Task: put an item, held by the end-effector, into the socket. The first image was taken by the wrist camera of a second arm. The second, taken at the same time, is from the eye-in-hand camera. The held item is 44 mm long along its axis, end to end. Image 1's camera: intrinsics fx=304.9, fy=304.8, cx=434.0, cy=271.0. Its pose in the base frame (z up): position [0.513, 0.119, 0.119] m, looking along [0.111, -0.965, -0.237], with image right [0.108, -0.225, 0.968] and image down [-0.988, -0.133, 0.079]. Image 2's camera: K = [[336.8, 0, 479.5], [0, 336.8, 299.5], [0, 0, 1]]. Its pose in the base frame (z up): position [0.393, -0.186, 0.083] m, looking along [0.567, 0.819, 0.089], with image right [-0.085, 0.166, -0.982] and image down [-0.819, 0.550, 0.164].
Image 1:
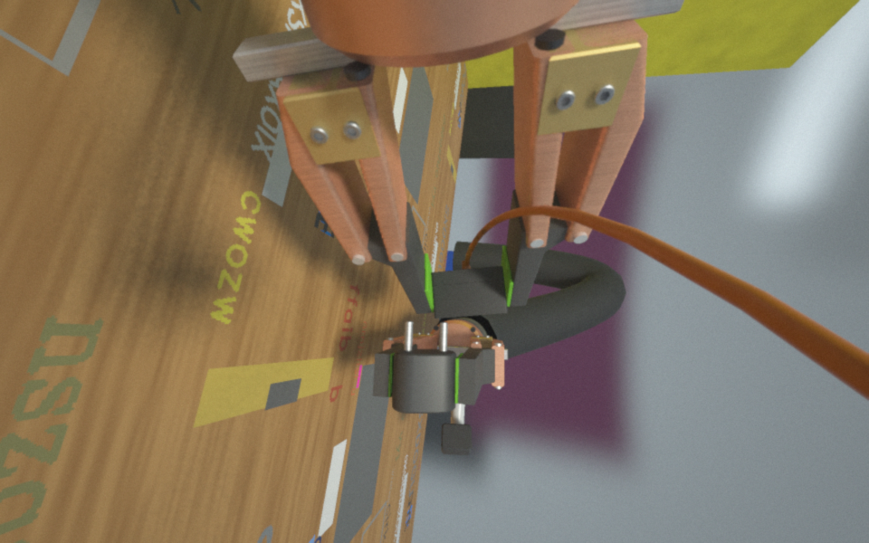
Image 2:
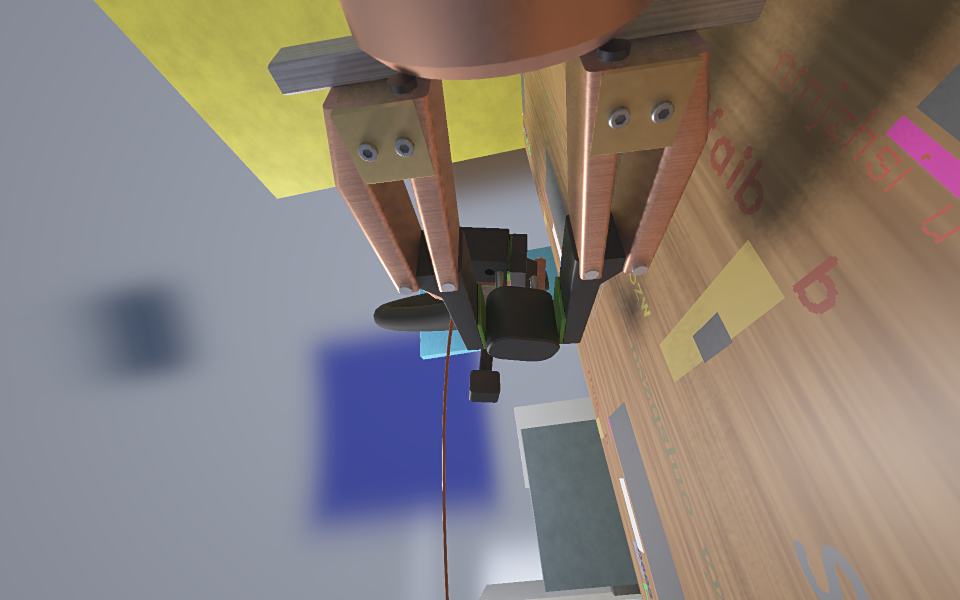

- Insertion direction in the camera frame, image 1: [-0.08, -0.99, 0.15]
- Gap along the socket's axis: 1.3 mm
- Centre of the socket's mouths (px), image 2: [472, 271]
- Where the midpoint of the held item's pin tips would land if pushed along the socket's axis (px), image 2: [516, 273]
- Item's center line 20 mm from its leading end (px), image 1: [425, 359]

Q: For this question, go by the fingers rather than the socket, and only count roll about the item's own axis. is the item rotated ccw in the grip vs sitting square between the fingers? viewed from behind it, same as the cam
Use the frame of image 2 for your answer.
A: no

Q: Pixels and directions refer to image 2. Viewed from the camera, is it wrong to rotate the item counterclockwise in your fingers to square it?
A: No
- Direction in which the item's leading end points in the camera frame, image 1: [0.03, -0.99, 0.13]
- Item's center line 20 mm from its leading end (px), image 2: [519, 307]
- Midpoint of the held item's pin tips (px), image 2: [516, 275]

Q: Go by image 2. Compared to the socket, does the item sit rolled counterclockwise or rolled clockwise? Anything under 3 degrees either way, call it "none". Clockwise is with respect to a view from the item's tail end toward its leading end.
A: Clockwise

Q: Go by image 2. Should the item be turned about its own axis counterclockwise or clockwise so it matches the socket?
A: Counterclockwise
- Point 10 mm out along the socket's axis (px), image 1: [472, 334]

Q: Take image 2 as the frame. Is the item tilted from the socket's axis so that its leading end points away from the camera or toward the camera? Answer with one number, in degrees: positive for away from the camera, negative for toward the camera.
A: +1

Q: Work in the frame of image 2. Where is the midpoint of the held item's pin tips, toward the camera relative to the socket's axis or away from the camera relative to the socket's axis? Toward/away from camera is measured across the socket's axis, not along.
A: Toward

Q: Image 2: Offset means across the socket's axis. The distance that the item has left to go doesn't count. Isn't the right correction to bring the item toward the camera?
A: No
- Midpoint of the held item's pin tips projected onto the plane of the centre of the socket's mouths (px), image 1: [426, 319]
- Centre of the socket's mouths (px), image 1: [470, 315]
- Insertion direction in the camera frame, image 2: [0.10, -0.84, 0.54]

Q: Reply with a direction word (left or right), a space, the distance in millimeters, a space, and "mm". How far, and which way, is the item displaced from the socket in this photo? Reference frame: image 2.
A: right 24.0 mm

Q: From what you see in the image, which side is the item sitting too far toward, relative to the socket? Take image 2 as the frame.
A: The right
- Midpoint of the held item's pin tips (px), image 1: [426, 321]
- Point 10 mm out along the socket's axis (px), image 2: [469, 286]

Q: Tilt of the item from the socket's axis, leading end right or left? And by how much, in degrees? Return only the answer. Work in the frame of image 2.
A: 6 degrees left

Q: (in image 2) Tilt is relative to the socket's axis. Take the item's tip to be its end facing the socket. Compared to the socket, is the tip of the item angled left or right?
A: Left.
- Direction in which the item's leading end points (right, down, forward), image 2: [-0.01, -0.83, 0.55]

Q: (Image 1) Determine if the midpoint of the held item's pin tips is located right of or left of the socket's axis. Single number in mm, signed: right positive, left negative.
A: -24.0

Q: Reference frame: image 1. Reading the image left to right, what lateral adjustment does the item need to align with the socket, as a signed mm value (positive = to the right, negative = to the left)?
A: +24.0 mm
